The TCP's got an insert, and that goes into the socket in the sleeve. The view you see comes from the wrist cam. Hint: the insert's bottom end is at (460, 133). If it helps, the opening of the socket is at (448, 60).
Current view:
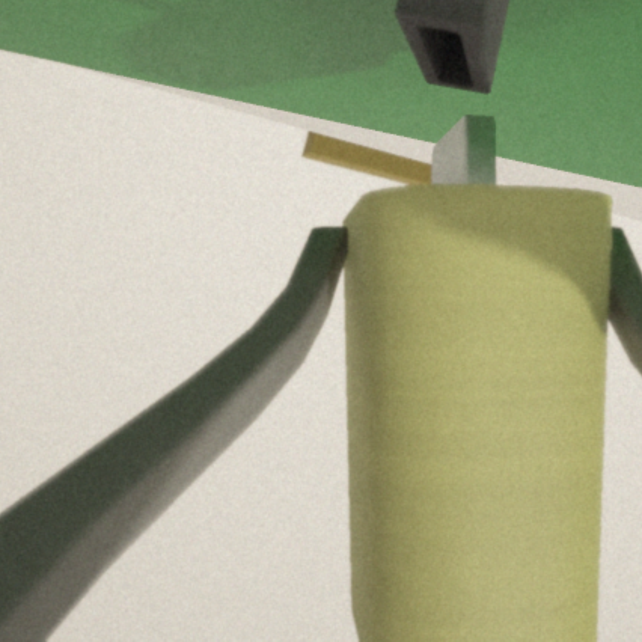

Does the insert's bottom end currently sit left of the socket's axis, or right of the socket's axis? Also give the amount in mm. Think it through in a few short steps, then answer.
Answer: Tip at (460, 133), socket at (448, 60)
Gap along the axis ≈ 7.9 mm
Pushed straight in, it lands at (471, 84)
Its miss has a component of 27.9 px right
Scale that way ≈ 6.68 px/mm
Offset = 27.9 / 6.68 = 4.2 mm
=> Right, 4.2 mm

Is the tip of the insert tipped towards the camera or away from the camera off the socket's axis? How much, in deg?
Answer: Away, 2°

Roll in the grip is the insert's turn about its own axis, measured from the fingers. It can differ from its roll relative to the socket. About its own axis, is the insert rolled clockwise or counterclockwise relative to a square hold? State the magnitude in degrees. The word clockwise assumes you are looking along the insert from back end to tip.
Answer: Clockwise, 14°

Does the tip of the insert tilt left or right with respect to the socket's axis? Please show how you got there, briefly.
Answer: Tip at (460, 133)
50 mm back along its center line: (460, 493)
If it were straight, that would be at (386, 482)
The difference has a component of 73.5 px right
At about 7.32 px/mm, that's 73.5 / 7.32 = 10.0 mm
Its back end leans asin(10.0 / 50) = 12° that way, so its tip points left
=> Left

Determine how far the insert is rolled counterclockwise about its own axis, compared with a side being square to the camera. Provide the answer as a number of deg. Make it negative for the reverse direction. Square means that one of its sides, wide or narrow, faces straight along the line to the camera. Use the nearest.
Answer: -13

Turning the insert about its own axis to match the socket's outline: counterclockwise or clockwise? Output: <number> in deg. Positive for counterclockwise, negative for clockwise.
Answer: 18

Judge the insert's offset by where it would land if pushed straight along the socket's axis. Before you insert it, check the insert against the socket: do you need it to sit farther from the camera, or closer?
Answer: Closer

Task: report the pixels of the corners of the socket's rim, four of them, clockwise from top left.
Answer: (415, 24), (460, 32), (474, 88), (438, 82)

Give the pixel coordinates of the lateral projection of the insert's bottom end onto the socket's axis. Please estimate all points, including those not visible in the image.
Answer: (436, 113)
